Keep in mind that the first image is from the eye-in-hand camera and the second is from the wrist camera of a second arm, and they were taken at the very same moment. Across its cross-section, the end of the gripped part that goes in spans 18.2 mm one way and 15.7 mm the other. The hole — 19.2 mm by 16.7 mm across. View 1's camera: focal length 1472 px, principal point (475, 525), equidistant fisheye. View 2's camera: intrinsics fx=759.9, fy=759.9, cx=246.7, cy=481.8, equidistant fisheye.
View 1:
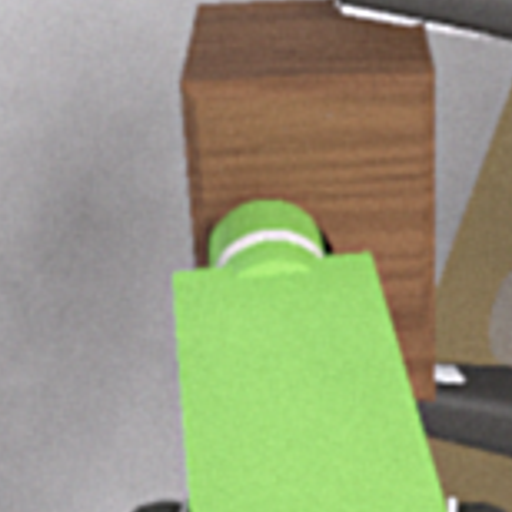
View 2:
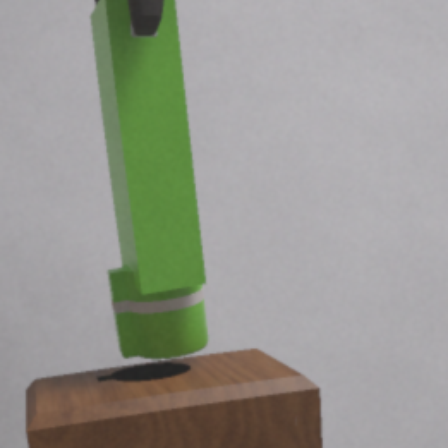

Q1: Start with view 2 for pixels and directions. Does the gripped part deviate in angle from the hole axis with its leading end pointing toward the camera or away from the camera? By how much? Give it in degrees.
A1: 6° away
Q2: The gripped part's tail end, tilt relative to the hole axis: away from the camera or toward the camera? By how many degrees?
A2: 6° toward
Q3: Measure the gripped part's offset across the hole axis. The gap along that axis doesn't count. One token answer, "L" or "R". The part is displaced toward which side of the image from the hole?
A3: R
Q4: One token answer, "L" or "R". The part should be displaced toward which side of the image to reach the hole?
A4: L
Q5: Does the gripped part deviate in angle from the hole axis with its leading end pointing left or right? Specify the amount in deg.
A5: 2° right
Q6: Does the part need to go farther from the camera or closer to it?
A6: Closer to the camera, by 2.3 mm.
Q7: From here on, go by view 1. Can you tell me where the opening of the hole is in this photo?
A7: (277, 265)
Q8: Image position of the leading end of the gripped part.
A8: (264, 247)
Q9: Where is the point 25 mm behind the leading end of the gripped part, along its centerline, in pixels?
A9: (281, 344)
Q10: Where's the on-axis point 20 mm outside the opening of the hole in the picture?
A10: (276, 334)
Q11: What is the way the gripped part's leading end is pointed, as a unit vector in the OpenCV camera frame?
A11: [-0.20, -0.64, 0.75]
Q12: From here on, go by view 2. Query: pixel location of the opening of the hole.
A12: (150, 371)
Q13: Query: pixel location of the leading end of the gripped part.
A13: (170, 347)
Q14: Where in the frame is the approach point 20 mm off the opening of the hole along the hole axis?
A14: (140, 273)
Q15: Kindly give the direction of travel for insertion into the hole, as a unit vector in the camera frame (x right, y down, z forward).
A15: [0.07, 0.93, 0.36]
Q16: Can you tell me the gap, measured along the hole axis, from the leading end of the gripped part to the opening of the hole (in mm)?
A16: 4.1
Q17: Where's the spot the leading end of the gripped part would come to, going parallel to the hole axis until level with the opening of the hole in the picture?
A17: (172, 366)
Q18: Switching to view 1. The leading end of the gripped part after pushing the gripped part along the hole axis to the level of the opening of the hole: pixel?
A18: (265, 234)
